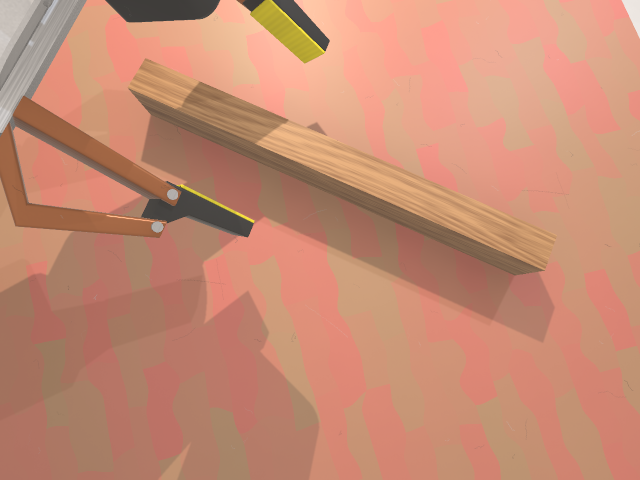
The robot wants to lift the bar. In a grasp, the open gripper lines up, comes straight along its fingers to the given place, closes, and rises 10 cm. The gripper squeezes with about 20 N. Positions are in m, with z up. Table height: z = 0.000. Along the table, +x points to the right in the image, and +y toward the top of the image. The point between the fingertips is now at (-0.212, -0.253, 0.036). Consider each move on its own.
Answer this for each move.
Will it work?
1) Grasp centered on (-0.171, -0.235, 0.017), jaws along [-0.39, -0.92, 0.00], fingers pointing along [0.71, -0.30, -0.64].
Yes
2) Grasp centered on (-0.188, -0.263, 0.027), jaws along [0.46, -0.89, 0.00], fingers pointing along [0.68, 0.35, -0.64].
No
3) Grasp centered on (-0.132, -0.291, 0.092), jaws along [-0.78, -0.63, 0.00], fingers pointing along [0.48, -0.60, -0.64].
No
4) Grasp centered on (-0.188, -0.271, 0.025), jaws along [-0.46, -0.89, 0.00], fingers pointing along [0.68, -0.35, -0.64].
Yes
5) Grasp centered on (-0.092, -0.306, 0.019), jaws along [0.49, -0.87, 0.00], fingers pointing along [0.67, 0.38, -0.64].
No
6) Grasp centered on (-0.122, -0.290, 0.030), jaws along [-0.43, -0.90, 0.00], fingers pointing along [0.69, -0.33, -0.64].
Yes
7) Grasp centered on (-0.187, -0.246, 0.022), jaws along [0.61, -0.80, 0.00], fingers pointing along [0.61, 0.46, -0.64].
No
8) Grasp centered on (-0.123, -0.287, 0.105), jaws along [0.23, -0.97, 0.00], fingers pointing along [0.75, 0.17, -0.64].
No
